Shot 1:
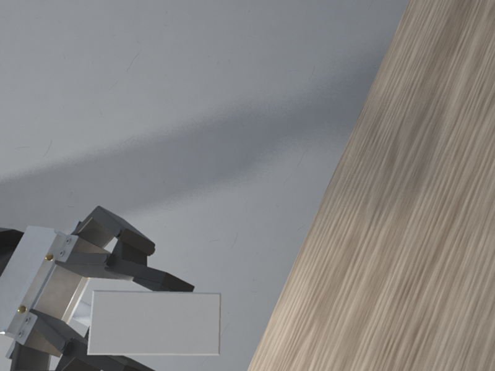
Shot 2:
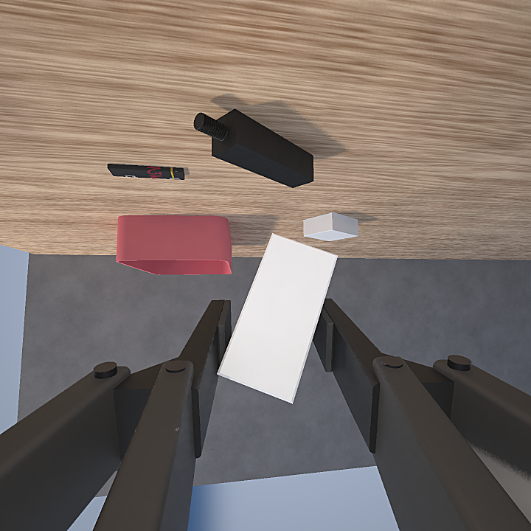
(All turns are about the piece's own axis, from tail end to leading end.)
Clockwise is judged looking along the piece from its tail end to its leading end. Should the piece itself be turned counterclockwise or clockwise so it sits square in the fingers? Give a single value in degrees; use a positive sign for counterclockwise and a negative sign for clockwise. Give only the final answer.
+21.1
